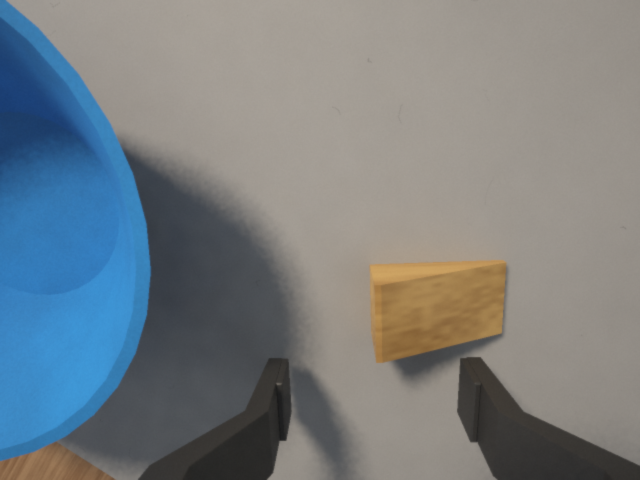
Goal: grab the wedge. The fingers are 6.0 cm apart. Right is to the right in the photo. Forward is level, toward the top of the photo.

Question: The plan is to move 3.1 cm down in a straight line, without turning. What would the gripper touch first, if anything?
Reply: The table
